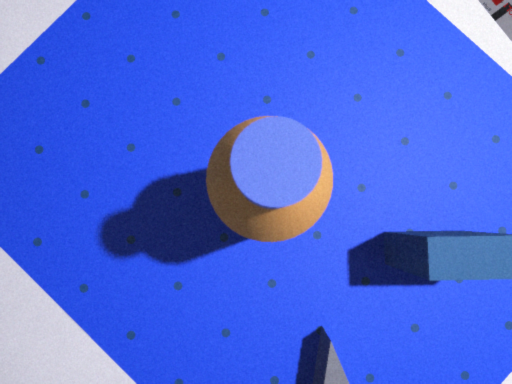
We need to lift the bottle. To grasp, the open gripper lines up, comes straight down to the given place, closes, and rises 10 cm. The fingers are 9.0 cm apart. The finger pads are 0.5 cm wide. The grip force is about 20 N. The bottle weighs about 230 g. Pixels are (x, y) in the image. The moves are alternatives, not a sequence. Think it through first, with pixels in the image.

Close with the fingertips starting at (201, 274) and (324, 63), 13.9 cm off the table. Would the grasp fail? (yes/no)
Way in: clear.
The fingers overlap it by 2.2 cm from their tips.
Width at the pads: 2.7 cm
Once gripped, the pads press on it head-on.
Weight: about 230 g
Center of mass: (266, 186), 0.3 cm horizontally from the middle of where it's gripped
The pads can hold that.
Answer: no

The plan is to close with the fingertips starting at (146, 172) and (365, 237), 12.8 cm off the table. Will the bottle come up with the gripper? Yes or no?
Way in: clear.
The fingers overlap it by 3.3 cm from their tips.
They meet a corner or a slope.
That's too steep for friction to hold.
Answer: No

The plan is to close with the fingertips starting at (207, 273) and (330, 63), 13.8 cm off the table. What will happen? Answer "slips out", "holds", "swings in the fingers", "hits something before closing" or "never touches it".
Way in: clear.
The fingers overlap it by 2.2 cm from their tips.
Width at the pads: 2.7 cm
Once gripped, the pads press on it head-on.
Weight: about 230 g
Center of mass: (266, 186), 0.2 cm horizontally from the middle of where it's gripped
The pads can hold that.
Answer: holds

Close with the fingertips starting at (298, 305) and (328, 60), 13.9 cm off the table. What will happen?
Way in: clear.
The fingers overlap it by 2.1 cm from their tips.
They meet a corner or a slope.
That's too steep for friction to hold.
Answer: It slips out as the fingers close.

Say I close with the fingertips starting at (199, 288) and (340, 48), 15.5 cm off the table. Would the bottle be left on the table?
Way in: clear.
The fingers overlap it by 0.6 cm from their tips.
Width at the pads: 2.7 cm
Once gripped, the pads press on it head-on.
Weight: about 230 g
Center of mass: (266, 186), 0.2 cm horizontally from the middle of where it's gripped
The pads can hold that.
Answer: No

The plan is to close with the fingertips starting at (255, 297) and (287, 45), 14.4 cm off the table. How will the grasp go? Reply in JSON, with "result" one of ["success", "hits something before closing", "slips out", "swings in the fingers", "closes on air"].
Way in: clear.
The fingers overlap it by 1.6 cm from their tips.
Width at the pads: 2.7 cm
Once gripped, the pads press on it head-on.
Weight: about 230 g
Center of mass: (266, 186), 0.1 cm horizontally from the middle of where it's gripped
The pads can hold that.
Answer: {"result": "success"}
